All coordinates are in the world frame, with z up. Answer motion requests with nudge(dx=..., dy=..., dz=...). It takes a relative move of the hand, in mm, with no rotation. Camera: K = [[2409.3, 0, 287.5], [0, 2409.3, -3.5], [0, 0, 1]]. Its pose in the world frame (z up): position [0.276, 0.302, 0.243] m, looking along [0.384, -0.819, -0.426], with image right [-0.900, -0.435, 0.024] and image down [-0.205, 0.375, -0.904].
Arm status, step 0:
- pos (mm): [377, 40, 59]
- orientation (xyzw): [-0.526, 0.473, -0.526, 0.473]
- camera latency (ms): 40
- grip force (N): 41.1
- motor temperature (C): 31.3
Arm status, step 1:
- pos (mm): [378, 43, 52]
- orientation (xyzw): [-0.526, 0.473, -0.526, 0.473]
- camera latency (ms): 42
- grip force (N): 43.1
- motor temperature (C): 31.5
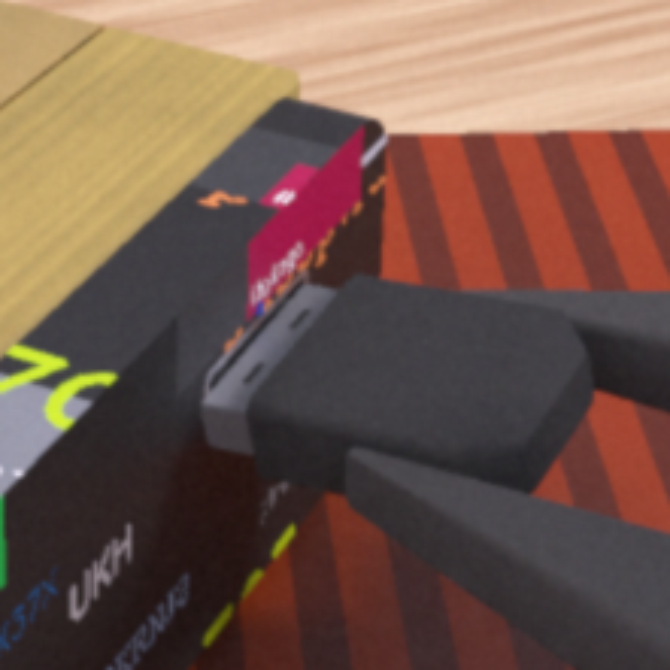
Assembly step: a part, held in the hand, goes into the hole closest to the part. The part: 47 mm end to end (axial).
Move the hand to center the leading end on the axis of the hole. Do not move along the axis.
nudge(dx=0, dy=-3, dz=0)
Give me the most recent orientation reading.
[-0.526, 0.473, -0.526, 0.473]
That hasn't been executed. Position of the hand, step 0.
[377, 40, 59]
